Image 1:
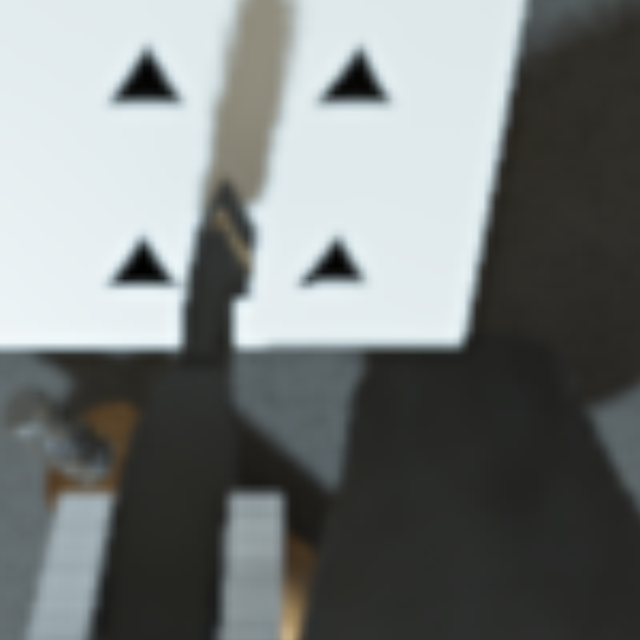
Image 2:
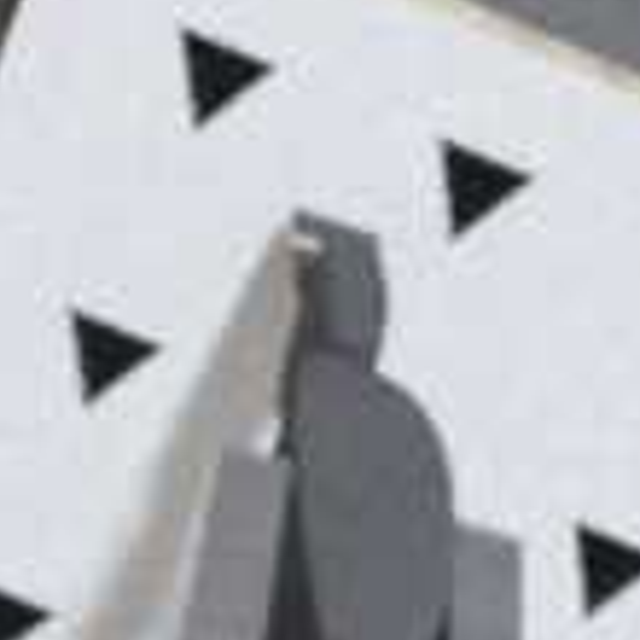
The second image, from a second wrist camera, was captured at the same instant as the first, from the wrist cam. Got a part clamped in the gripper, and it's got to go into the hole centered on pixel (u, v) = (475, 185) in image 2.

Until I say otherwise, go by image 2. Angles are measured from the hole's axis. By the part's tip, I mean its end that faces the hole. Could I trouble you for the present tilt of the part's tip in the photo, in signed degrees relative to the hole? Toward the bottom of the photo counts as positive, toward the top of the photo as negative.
-12°

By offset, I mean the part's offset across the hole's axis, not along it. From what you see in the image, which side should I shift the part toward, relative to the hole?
The right

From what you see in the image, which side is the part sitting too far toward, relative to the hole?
The left

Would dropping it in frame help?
No

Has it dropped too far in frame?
Yes

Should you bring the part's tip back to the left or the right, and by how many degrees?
The right, 4°

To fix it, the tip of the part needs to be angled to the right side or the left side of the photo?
It needs to be angled to the right side.
